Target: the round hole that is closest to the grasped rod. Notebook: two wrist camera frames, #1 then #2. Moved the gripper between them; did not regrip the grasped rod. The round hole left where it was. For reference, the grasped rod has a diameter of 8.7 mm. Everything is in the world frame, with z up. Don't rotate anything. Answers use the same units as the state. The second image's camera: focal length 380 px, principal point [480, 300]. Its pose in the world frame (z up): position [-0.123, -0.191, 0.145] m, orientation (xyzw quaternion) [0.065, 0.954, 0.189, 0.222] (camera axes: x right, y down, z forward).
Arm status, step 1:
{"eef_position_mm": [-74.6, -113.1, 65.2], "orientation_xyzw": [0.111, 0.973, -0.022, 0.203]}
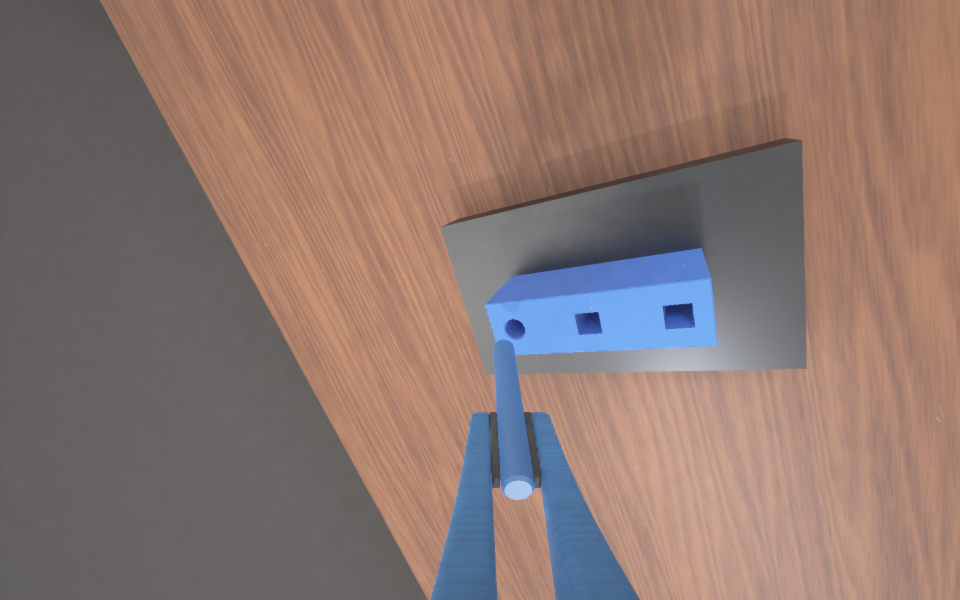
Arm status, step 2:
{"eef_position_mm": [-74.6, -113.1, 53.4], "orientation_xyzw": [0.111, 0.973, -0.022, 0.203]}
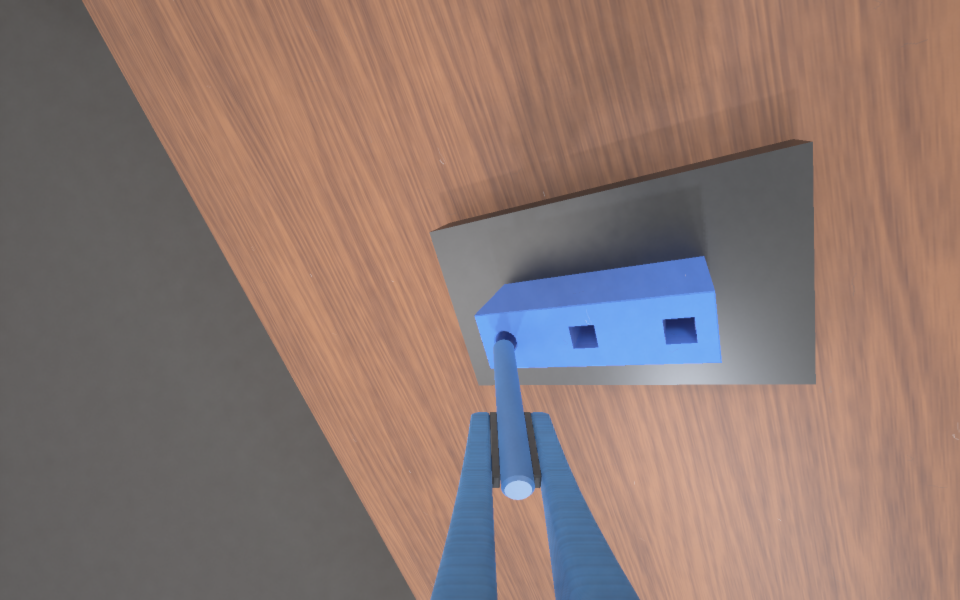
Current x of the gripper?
-74.6 mm
